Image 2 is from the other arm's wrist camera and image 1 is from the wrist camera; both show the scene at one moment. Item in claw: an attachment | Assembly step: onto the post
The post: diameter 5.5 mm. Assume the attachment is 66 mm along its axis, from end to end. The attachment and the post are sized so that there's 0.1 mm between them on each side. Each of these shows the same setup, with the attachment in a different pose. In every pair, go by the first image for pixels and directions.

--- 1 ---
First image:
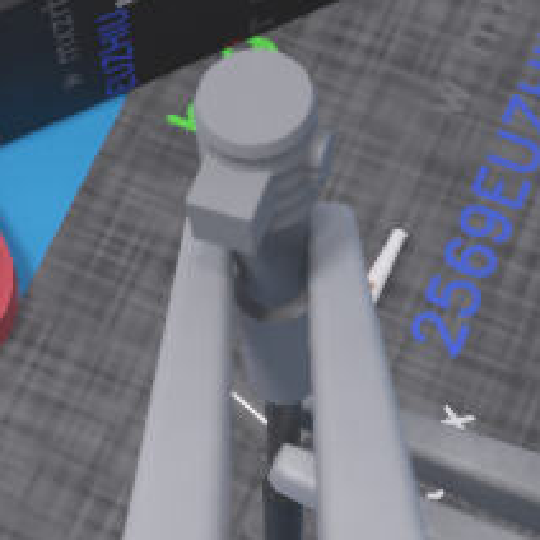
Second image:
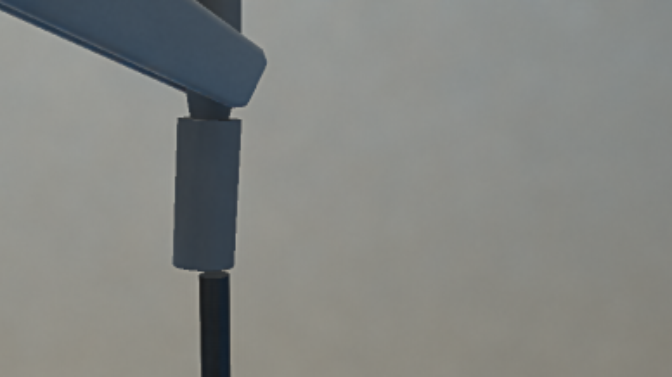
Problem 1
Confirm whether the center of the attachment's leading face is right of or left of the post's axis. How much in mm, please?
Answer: 0 mm

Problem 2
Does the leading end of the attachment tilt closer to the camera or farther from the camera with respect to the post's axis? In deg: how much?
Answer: closer, 4.8°

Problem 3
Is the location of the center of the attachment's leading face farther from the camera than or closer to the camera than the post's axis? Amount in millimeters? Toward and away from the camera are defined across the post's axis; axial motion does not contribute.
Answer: closer, 2 mm
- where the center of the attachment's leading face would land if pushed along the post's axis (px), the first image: [284, 376]
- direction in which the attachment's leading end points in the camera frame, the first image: [0.12, 0.44, 0.89]

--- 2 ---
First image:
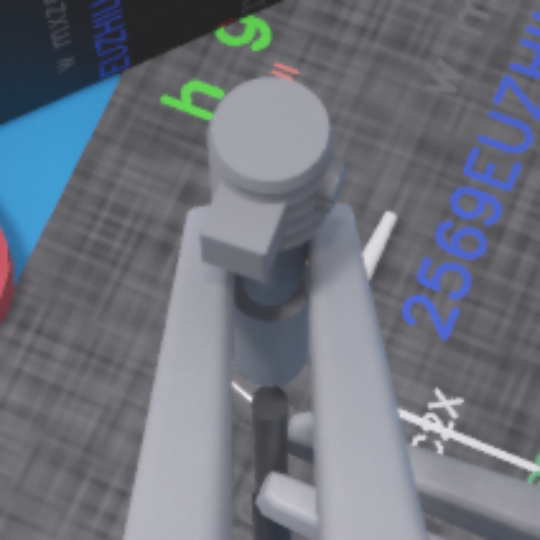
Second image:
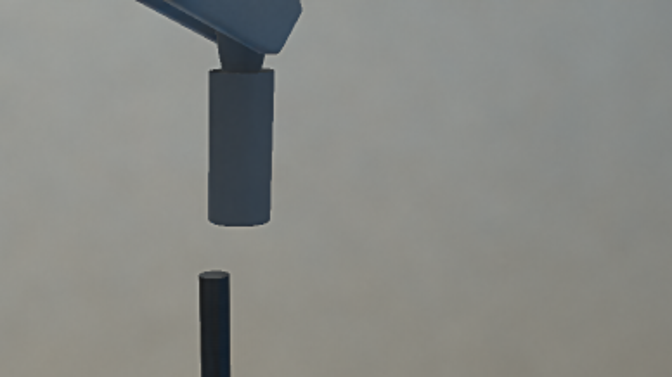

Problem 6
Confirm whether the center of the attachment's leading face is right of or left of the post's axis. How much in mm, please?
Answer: 0 mm

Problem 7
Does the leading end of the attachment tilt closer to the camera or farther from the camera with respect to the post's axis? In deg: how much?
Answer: closer, 1.3°

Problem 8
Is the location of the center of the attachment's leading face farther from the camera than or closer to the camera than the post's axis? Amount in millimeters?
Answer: farther, 5 mm
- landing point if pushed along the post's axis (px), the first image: [270, 372]
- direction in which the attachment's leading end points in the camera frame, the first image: [0.07, 0.34, 0.94]

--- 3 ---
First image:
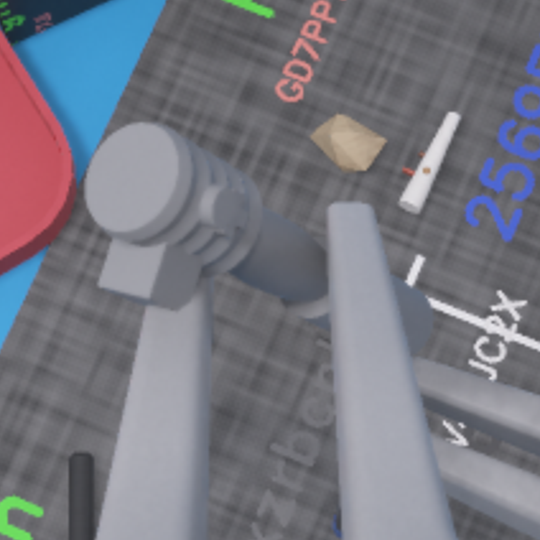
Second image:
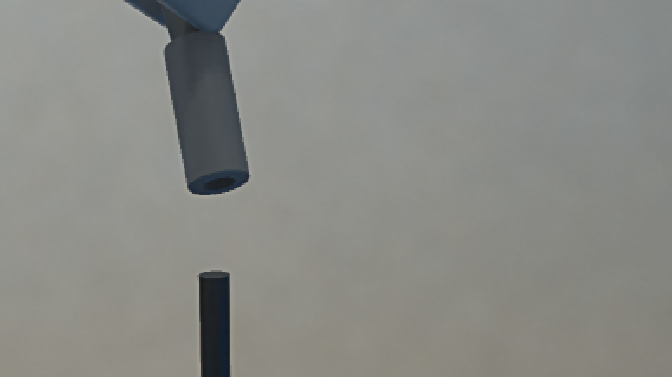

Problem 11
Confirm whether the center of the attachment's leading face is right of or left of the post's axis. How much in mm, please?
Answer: 0 mm

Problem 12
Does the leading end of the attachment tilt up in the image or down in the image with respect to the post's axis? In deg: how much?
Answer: down, 1.4°

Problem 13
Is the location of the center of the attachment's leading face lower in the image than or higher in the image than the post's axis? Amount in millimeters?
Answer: higher, 1 mm
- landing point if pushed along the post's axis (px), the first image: [392, 351]
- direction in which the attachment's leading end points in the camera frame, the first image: [0.56, 0.21, 0.80]

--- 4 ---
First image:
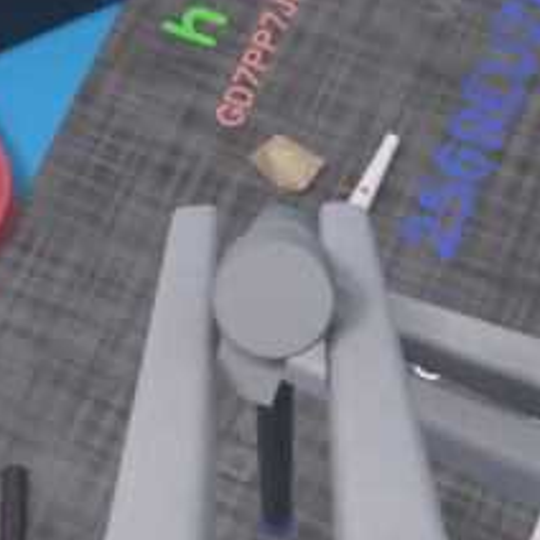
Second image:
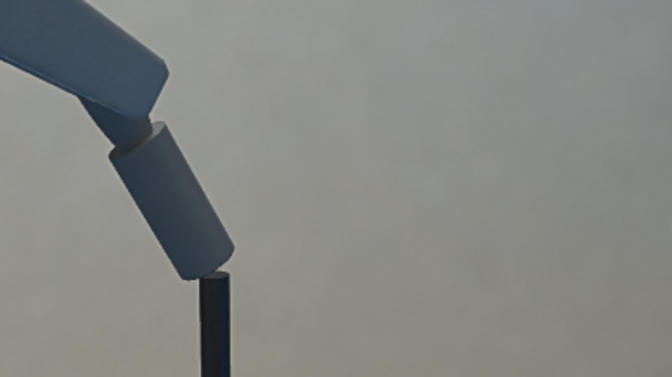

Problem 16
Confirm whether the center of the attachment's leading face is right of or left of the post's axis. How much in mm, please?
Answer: right, 1 mm

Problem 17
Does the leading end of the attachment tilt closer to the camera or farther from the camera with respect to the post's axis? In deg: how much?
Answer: farther, 29.0°

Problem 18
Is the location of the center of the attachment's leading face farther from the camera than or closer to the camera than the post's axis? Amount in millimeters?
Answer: closer, 2 mm
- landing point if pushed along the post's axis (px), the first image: [282, 251]
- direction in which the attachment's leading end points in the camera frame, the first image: [0.09, -0.17, 0.98]
